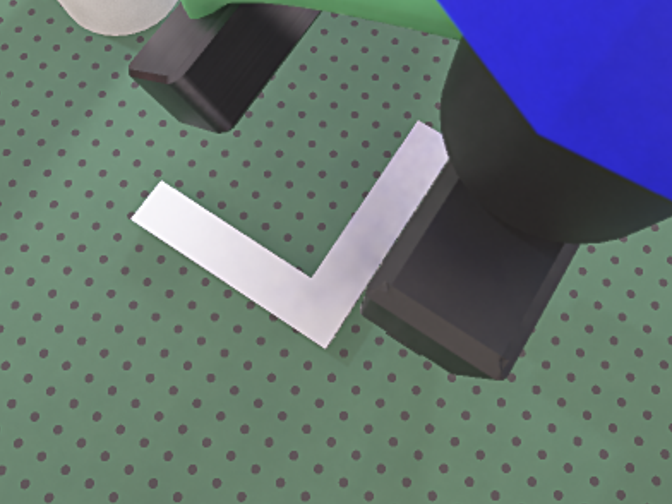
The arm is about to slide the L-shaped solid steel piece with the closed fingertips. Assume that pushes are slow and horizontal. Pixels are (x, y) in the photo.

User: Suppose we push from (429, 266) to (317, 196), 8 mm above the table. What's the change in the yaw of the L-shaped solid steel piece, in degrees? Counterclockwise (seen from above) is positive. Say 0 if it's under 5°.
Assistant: 15
